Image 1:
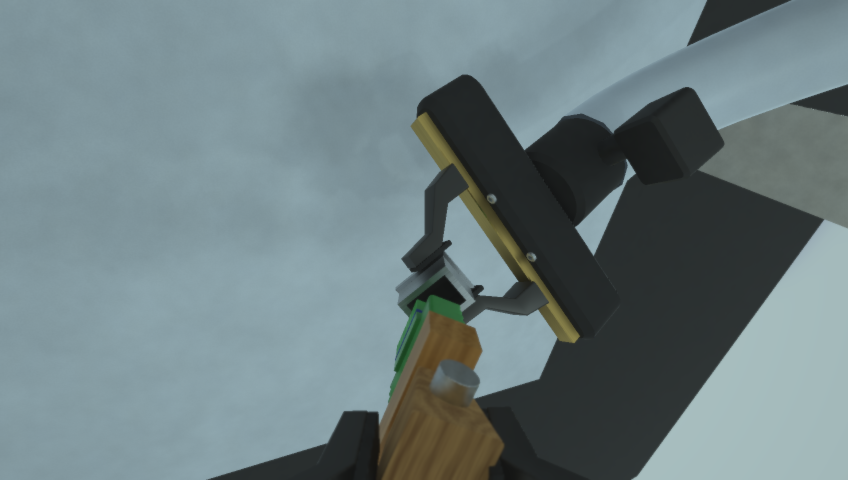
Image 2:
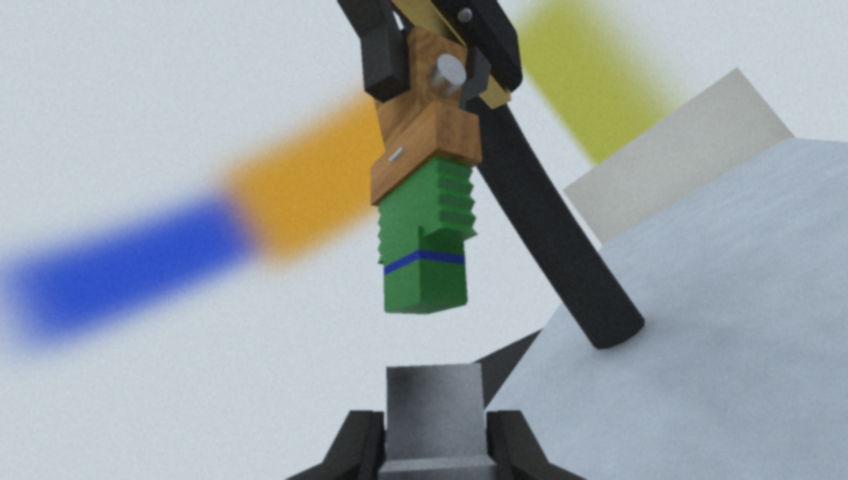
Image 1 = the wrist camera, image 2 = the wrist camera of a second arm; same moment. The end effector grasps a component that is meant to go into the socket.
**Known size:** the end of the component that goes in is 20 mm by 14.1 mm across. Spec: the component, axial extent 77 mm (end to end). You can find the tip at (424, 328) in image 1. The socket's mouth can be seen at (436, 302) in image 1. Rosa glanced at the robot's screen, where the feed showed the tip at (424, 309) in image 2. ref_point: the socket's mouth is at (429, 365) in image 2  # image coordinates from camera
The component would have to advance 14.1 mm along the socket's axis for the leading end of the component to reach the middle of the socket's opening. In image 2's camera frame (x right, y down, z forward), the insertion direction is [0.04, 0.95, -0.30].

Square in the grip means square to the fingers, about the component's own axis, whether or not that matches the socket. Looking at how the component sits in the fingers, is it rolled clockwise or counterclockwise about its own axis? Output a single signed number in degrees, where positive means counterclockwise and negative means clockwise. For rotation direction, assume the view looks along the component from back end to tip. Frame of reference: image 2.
-23.2
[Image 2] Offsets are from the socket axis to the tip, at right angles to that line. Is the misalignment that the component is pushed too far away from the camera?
Yes
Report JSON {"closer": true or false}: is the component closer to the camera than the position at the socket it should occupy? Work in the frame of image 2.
{"closer": false}
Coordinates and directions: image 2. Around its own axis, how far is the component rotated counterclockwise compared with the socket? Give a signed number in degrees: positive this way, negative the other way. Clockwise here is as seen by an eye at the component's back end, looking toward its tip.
27.9
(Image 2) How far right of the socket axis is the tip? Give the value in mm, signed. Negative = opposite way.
-1.0
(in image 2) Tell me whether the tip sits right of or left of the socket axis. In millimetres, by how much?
Left, 1.0 mm
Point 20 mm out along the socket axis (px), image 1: (438, 322)
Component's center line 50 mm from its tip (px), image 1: (425, 409)
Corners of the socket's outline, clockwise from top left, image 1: (406, 305), (444, 274), (466, 300), (428, 330)
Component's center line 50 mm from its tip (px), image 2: (418, 143)
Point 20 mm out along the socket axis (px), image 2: (427, 282)
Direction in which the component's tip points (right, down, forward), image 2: [0.04, 0.95, -0.30]
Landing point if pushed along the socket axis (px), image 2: (426, 365)
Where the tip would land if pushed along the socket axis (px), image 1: (424, 314)
